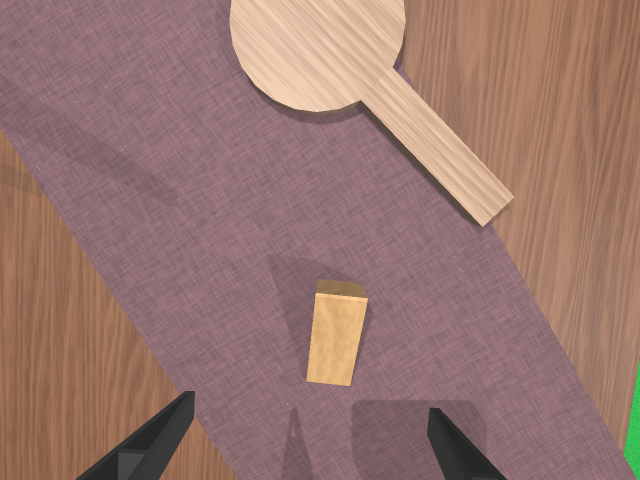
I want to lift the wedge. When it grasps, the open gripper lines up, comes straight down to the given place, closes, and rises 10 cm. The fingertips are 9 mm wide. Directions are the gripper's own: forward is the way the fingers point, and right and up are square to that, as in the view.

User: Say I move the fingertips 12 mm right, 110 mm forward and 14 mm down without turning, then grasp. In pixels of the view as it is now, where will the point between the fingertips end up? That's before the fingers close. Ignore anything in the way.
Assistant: (337, 336)

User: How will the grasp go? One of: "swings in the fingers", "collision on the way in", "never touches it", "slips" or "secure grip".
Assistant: never touches it
